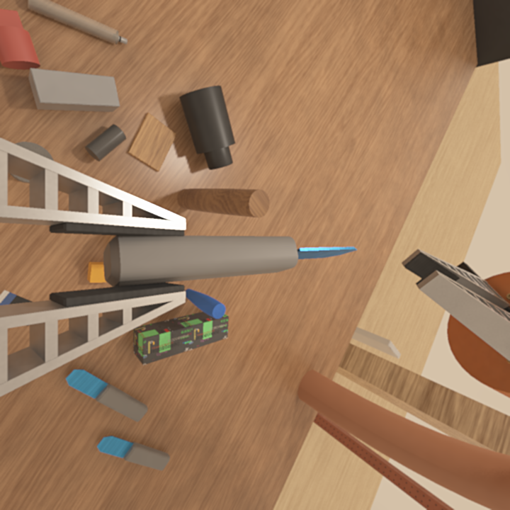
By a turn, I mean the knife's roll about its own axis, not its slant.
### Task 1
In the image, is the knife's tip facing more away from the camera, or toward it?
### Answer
away
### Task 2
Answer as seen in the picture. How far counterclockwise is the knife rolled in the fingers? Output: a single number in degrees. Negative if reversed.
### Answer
14
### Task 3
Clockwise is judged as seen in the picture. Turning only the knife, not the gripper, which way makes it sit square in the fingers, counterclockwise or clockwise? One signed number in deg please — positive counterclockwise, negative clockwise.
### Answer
-14
